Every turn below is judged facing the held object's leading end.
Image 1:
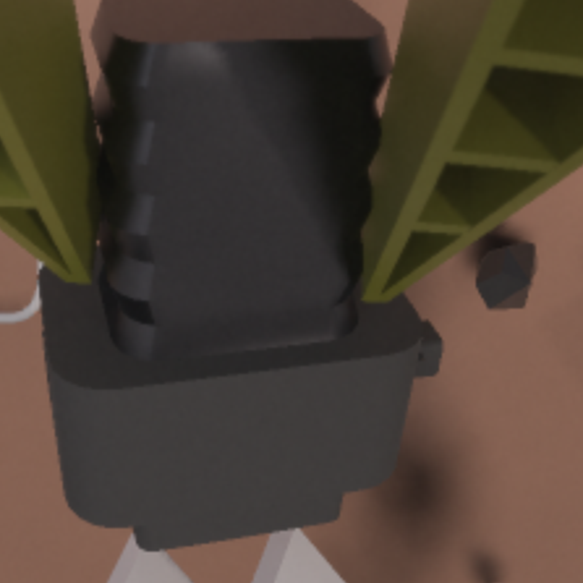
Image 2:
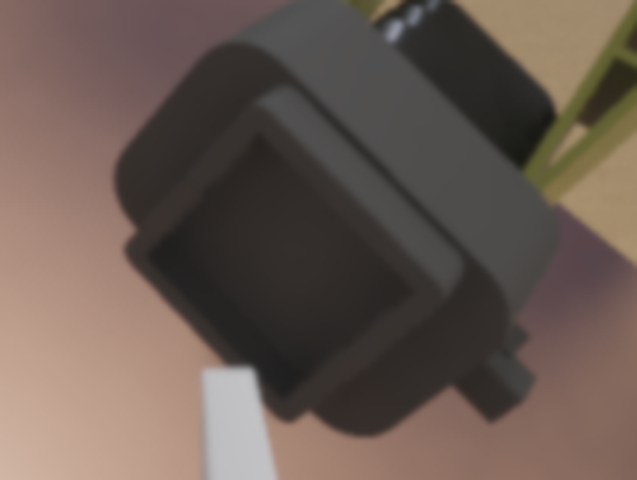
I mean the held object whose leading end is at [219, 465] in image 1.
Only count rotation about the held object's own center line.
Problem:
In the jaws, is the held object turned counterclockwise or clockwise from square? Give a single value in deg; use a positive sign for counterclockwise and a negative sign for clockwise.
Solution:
-17
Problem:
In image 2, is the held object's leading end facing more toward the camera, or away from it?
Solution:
Toward
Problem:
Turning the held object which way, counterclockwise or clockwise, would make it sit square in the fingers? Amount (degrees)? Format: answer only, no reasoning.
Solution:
Counterclockwise, 17°
